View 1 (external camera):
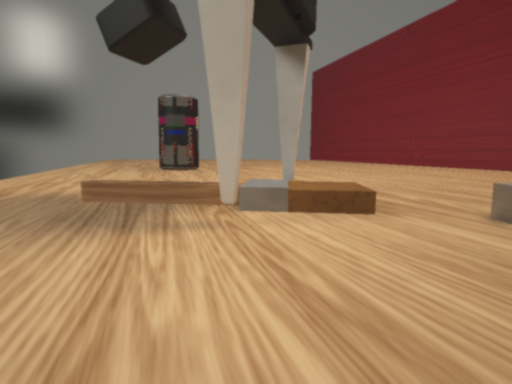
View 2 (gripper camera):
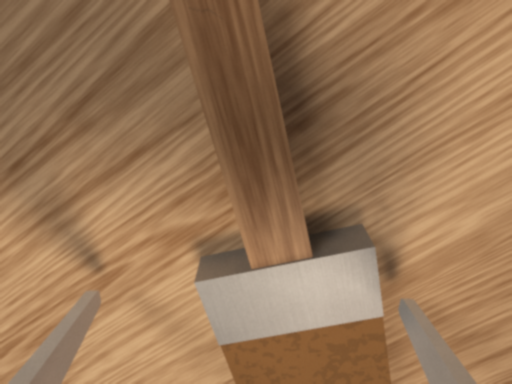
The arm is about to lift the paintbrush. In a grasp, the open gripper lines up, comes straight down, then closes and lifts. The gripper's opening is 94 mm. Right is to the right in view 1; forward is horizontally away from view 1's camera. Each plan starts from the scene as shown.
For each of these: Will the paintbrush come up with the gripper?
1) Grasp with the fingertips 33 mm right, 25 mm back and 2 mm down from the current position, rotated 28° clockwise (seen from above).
No.
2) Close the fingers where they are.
Yes.
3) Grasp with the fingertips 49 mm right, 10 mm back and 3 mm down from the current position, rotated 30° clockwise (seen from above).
No.
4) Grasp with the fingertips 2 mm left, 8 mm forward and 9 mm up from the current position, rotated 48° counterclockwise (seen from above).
No.
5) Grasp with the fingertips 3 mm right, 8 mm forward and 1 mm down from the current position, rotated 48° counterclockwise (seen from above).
Yes.
